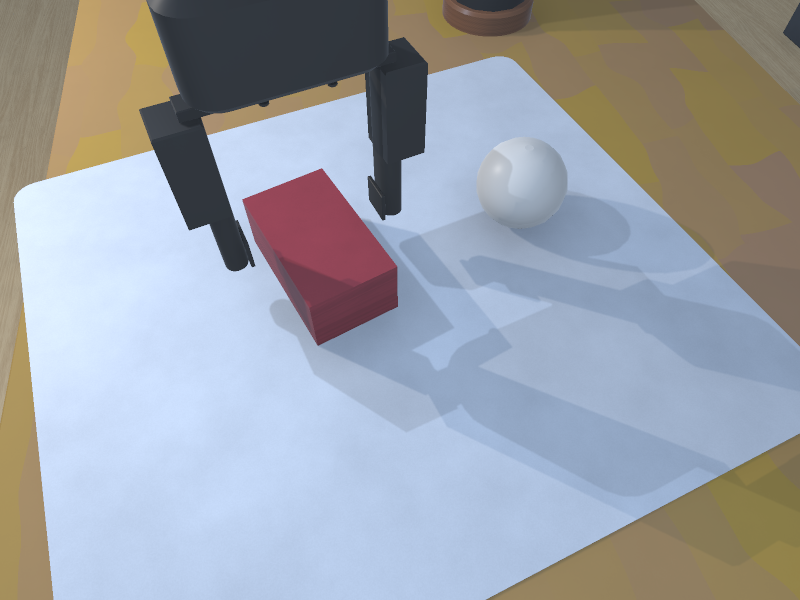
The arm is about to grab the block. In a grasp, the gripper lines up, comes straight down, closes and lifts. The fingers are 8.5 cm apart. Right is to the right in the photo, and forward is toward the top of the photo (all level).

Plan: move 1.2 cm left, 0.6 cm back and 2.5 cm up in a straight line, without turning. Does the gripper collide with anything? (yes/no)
no
